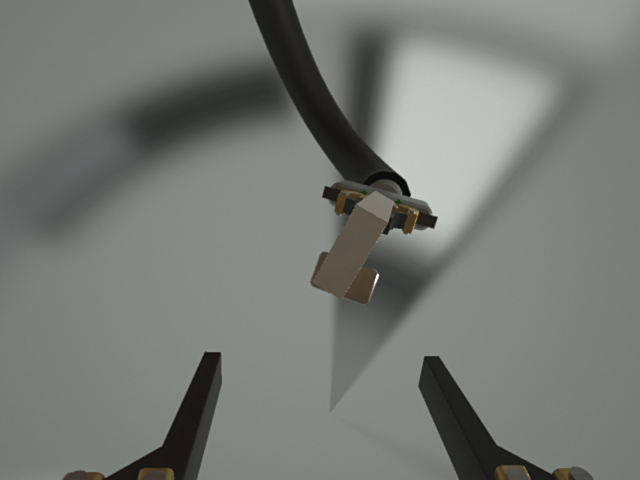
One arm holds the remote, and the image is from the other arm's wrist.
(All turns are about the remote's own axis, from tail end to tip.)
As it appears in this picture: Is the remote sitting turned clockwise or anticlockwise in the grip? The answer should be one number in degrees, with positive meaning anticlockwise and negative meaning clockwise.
-14

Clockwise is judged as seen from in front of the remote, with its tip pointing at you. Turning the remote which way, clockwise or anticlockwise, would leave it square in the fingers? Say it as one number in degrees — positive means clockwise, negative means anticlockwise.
-14
